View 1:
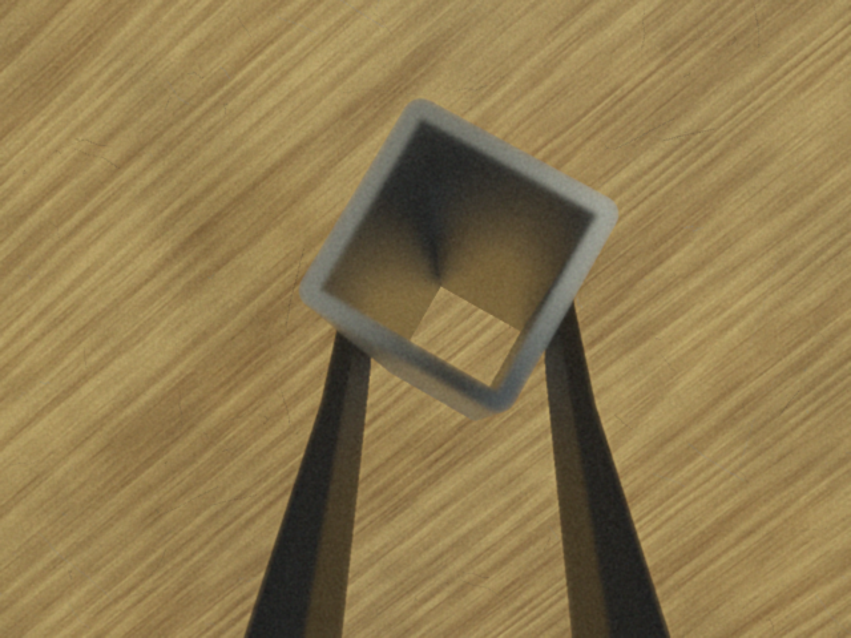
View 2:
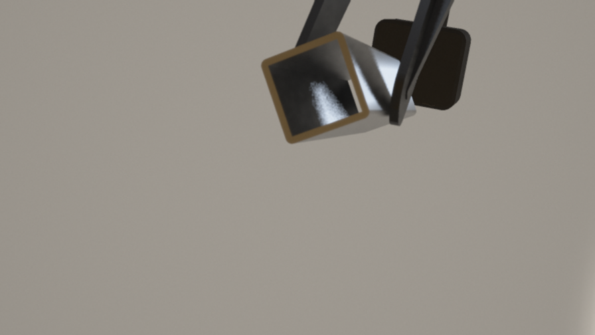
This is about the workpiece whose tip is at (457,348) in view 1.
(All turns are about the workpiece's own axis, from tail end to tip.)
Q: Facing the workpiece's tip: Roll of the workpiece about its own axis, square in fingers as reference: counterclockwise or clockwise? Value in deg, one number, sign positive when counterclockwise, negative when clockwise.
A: 30
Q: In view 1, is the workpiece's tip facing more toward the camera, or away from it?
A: away
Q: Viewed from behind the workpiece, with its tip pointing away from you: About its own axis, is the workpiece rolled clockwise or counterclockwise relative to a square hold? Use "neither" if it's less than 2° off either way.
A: clockwise
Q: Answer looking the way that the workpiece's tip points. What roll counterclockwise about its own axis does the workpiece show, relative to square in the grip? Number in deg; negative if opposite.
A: -30
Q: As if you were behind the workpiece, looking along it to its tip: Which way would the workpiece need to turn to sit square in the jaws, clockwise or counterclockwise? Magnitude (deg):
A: counterclockwise, 30°
